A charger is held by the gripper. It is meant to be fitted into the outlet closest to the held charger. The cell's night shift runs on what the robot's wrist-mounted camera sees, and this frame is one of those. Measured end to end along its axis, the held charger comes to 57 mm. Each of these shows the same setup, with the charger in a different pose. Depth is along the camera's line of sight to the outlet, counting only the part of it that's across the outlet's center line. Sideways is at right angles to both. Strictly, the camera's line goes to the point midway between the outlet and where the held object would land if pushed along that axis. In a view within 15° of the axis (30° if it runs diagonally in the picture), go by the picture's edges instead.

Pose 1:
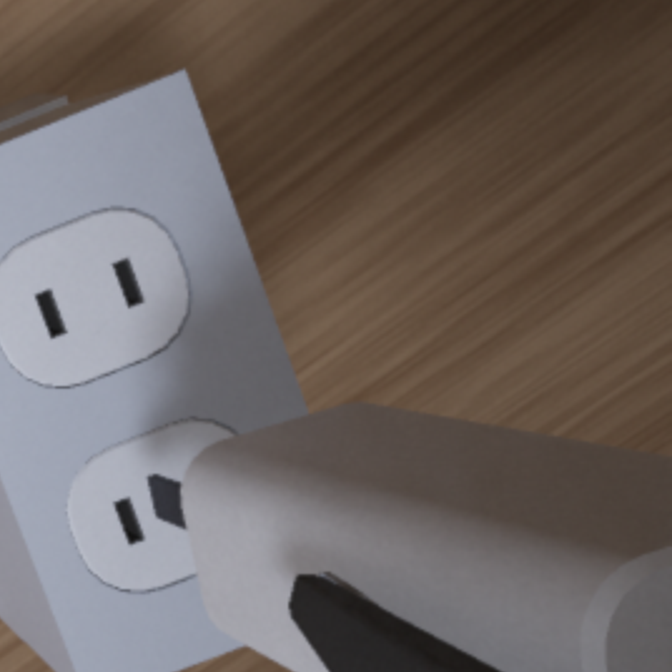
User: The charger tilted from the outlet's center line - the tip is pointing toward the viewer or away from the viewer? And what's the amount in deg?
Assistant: 4° toward

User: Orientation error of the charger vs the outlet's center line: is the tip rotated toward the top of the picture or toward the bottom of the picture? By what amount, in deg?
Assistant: 3° down

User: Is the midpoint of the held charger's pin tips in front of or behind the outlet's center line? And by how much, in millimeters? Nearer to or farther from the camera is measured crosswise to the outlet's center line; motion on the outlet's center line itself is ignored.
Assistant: 4.9 mm in front

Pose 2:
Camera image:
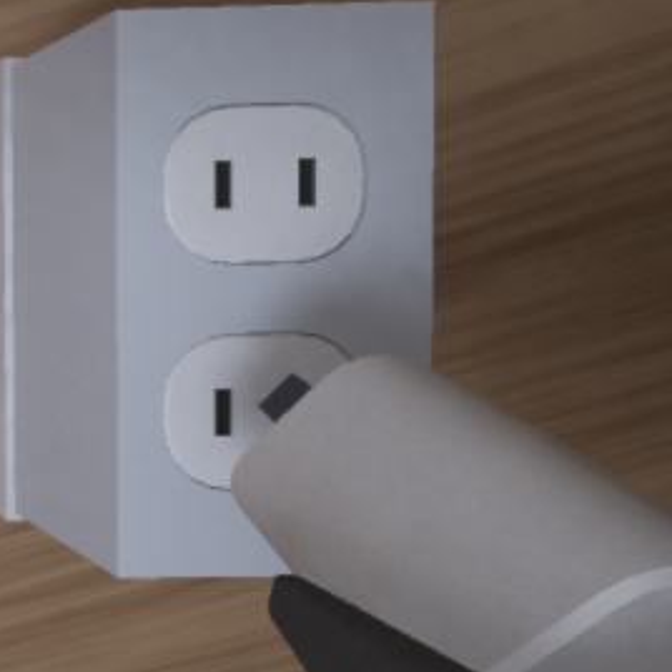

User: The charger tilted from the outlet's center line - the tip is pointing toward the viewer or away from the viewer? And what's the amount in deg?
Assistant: 9° away

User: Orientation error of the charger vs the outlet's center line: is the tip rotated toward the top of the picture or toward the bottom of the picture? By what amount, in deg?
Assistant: 20° up

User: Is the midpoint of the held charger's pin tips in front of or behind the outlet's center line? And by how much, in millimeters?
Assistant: 1.7 mm in front

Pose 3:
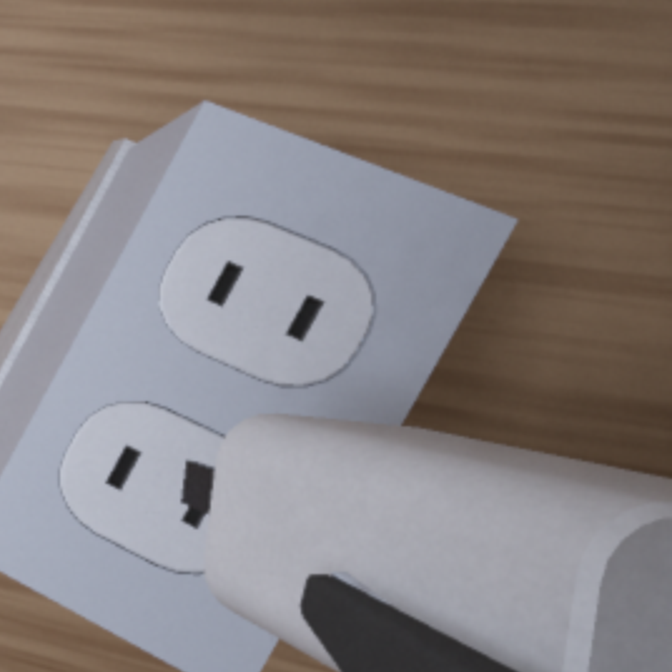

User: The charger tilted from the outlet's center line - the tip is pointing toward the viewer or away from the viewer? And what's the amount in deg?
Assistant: 13° toward

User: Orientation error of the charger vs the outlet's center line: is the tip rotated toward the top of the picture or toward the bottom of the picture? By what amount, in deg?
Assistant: 1° up

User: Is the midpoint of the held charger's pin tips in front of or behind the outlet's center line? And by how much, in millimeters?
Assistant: 0.6 mm behind

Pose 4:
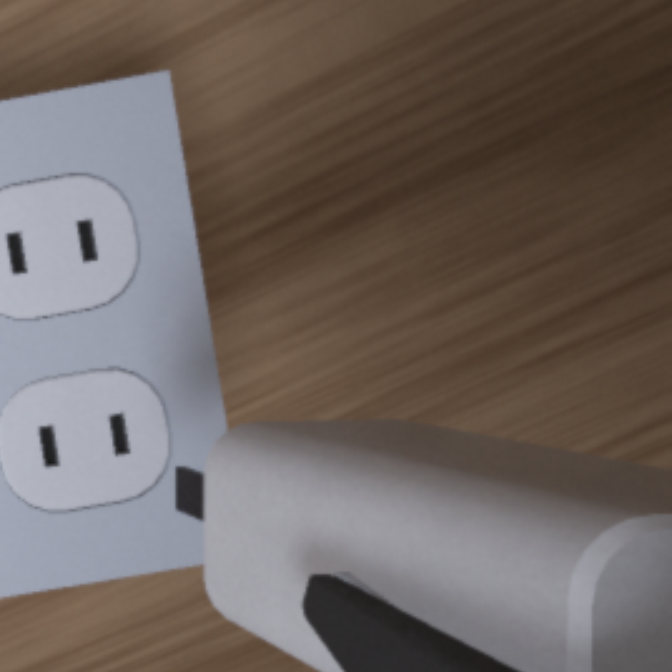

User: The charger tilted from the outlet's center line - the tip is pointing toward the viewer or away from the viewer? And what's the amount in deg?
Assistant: 1° toward

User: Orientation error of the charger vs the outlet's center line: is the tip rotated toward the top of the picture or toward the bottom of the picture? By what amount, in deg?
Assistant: 1° down

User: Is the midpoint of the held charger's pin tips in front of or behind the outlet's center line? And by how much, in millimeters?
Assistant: 4.6 mm behind

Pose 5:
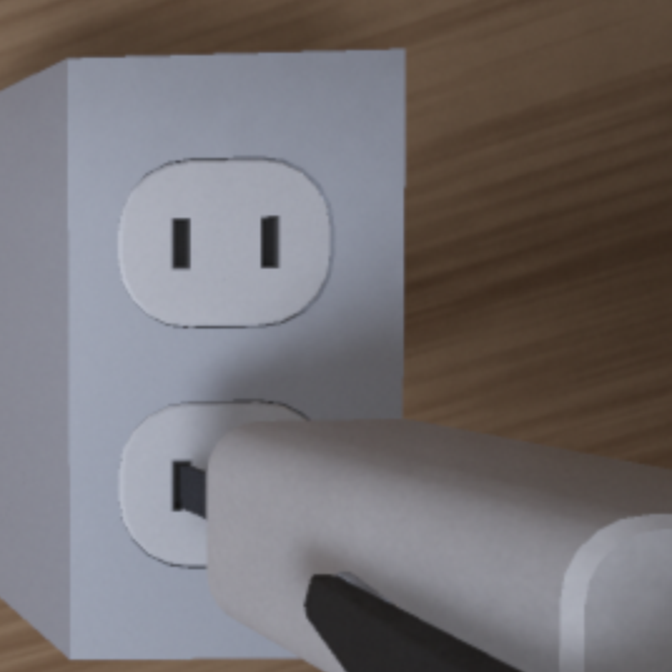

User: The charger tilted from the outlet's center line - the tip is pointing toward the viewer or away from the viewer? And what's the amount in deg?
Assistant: 0°

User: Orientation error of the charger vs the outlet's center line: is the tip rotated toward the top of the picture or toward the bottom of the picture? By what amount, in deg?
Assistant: 0°

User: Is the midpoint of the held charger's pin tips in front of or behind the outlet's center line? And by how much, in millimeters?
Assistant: 0.0 mm

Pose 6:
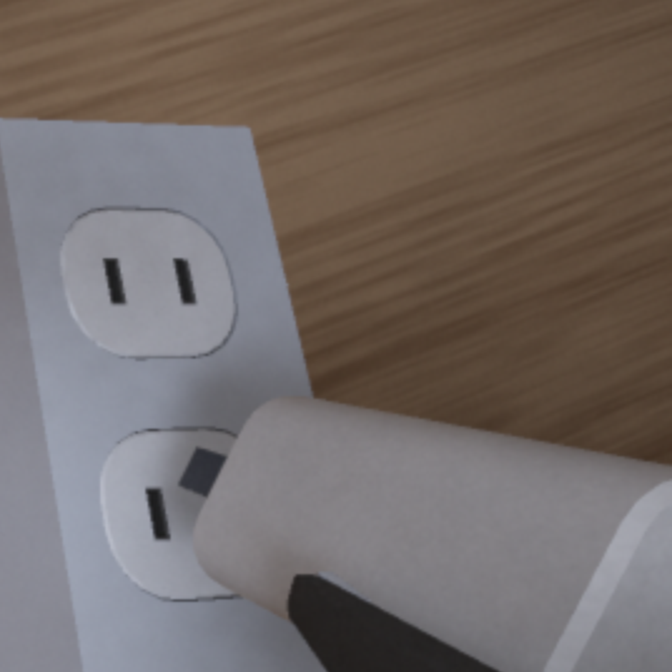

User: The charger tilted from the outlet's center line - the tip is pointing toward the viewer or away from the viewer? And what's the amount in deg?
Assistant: 10° away

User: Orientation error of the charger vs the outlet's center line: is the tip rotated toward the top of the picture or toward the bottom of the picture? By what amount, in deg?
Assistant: 15° up

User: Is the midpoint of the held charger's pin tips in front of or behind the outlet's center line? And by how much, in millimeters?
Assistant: 2.6 mm behind

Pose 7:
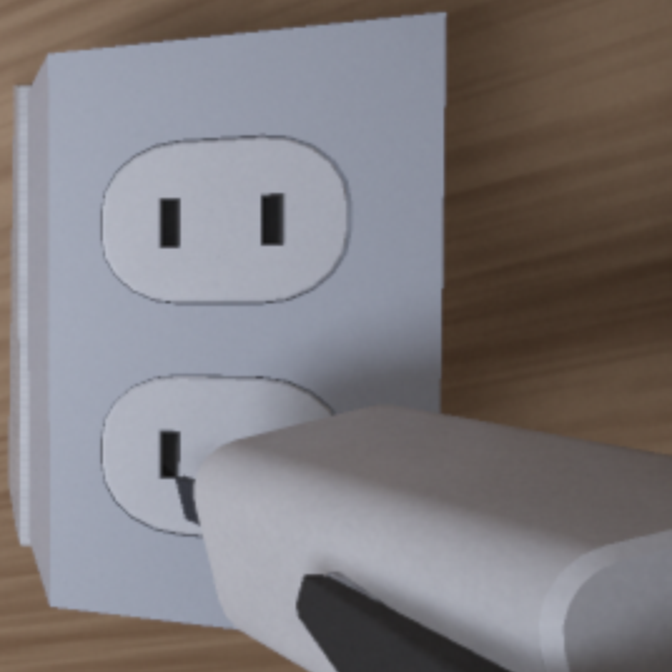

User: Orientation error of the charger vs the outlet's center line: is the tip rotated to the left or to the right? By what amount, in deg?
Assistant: 21° left

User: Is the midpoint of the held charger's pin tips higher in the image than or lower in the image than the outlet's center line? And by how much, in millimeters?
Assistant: 3.3 mm lower

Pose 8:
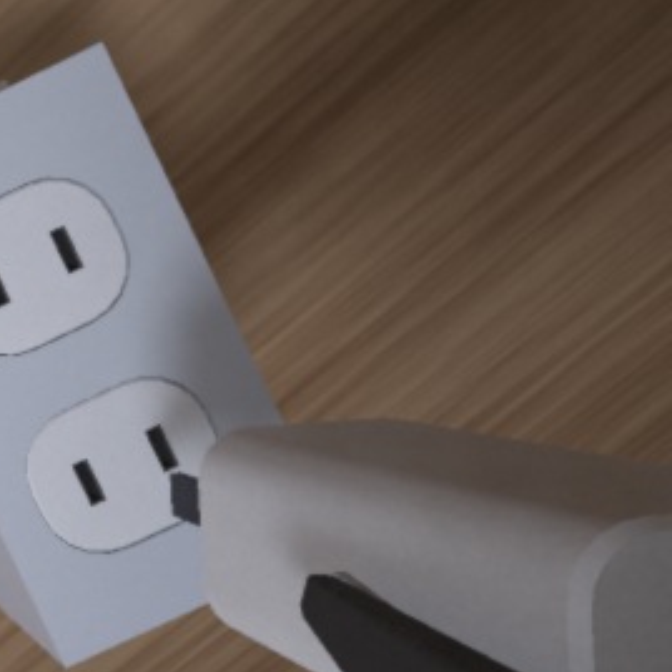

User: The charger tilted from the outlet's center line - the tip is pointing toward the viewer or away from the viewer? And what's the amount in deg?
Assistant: 2° toward

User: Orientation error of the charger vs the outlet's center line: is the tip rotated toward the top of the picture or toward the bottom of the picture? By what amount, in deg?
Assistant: 2° down

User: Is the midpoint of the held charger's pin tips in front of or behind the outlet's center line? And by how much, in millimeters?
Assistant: 6.1 mm behind
